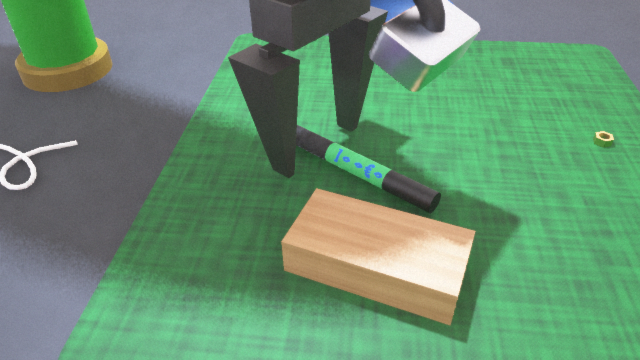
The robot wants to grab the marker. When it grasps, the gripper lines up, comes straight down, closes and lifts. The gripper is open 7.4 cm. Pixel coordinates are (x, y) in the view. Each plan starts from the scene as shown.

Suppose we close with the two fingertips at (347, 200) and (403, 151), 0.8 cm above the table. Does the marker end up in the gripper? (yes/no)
yes

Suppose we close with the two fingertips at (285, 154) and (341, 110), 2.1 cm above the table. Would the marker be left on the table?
Yes.

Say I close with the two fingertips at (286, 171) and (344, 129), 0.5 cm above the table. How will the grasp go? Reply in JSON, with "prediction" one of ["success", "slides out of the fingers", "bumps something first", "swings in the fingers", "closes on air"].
{"prediction": "success"}
